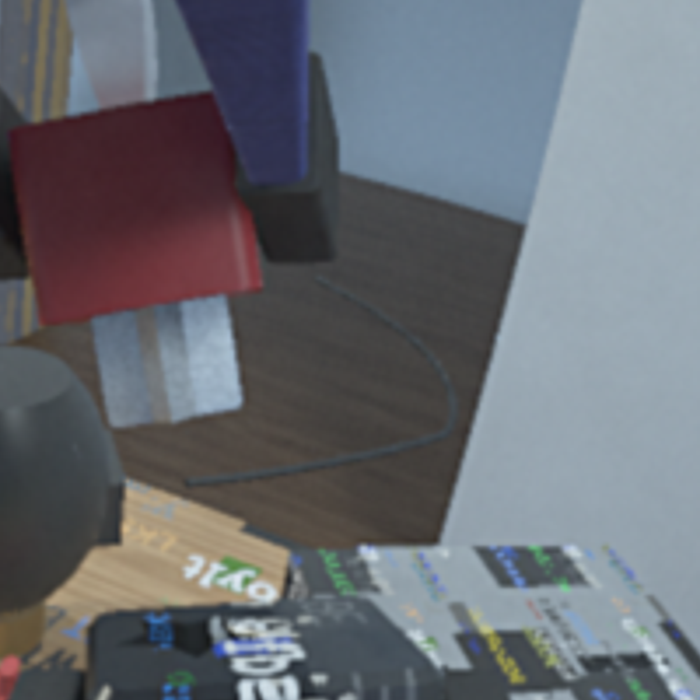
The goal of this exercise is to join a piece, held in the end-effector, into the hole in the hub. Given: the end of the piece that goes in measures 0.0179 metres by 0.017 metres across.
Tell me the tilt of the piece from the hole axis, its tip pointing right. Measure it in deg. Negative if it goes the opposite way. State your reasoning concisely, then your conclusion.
Tip at [177, 415]
50 mm back along its center line: [120, 61]
If it were straight, that would be at [167, 57]
The difference has a component of 47.3 px left
At about 7.5 px/mm, that's 47.3 / 7.5 = 6.3 mm
Its rear end leans asin(6.3 / 50) = 7° that way, so its tip points right
Answer: 7
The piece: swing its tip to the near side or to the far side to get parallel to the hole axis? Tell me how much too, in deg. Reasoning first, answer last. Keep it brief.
If it were straight, the piece would be seen about 85° from end-on
It's seen about 85° from end-on
Its rear end leans 85 - 85 = 0°
Answer: 0°
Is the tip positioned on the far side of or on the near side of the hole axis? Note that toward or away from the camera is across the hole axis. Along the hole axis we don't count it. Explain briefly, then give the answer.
Tip at [177, 415], hole at [189, 633]
Gap along the axis ≈ 29.4 mm
Pushed straight in, it lands at [185, 622]
Its miss has a component of 10.6 px to the far side
Scale that way ≈ 2.03 px/mm
Offset = 10.6 / 2.03 = 5.2 mm
Answer: far side
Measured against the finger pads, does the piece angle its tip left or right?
right
